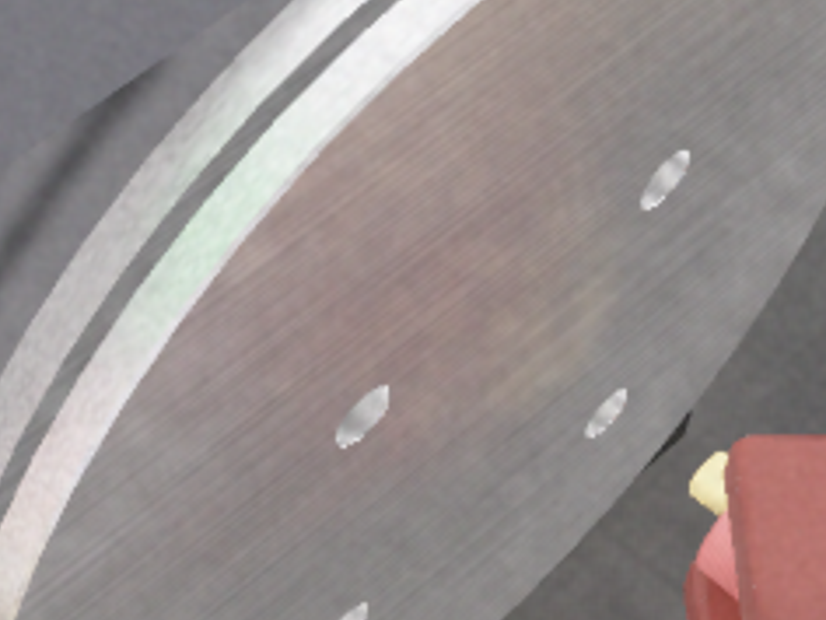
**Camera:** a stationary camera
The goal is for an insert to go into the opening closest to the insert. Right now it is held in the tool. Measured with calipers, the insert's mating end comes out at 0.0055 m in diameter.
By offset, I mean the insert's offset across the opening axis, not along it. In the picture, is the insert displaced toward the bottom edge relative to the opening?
No
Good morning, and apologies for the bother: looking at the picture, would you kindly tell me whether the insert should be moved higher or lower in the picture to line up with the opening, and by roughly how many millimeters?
Lower, by 1.7 mm
